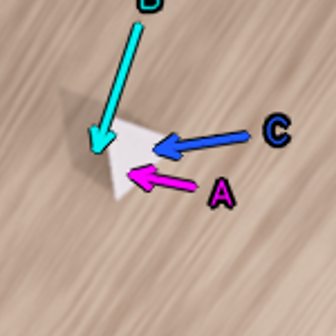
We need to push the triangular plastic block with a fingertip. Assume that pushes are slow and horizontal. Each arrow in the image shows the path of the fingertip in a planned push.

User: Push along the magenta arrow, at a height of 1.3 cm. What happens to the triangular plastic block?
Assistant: It slides, and turns clockwise by about 30° (seen from above).
